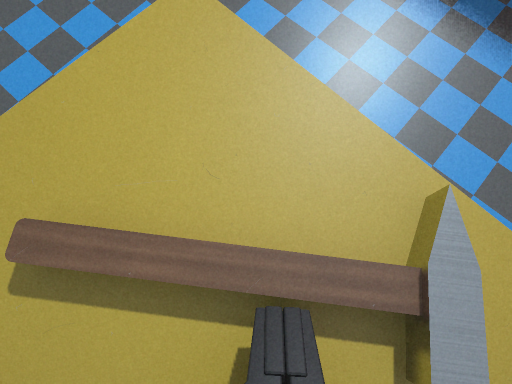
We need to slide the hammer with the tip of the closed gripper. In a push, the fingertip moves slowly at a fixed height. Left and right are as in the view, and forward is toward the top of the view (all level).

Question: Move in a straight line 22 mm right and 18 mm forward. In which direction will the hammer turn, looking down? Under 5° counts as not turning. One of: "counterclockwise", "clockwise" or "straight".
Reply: clockwise
